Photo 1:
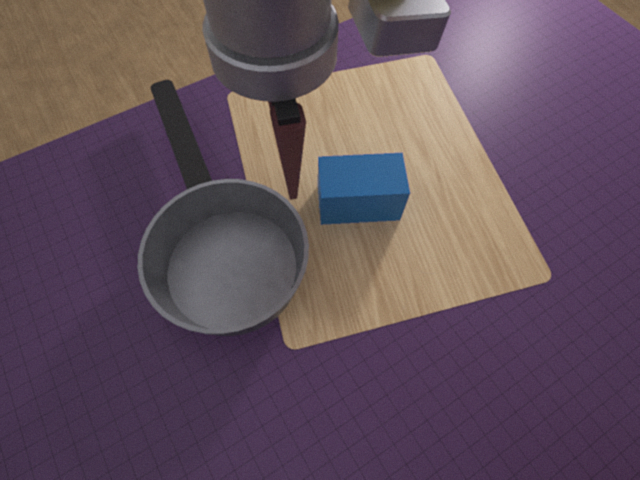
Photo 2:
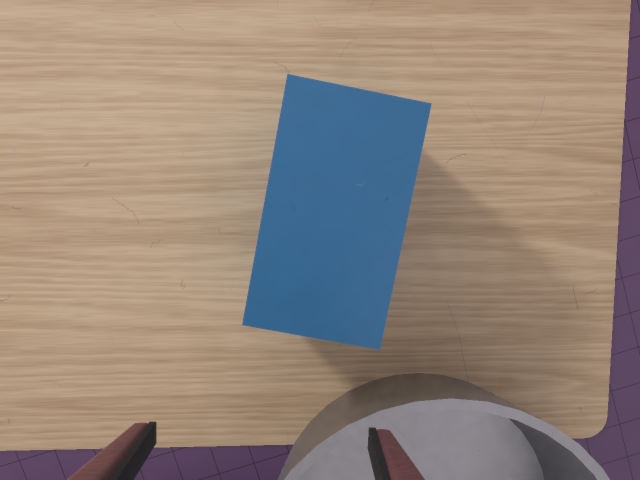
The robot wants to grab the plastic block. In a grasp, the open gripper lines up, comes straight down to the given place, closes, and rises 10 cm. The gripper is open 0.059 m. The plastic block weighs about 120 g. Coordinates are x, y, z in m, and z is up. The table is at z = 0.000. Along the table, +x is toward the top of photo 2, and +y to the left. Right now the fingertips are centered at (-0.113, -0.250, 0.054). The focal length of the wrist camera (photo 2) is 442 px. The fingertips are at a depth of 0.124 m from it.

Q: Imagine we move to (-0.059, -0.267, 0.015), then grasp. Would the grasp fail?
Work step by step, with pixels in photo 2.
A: Open fingertips: (236, 228) and (400, 235)
Their height above the table: 0.015 m
Way in: clear.
The fingers overlap it by 0.031 m from their tips.
Width at the pads: 0.042 m
Once gripped, the pads press on it about 10° from head-on.
Weight: about 120 g
Center of mass: (331, 213), 0.007 m horizontally from the middle of where it's gripped
The pads can hold that.
Answer: No
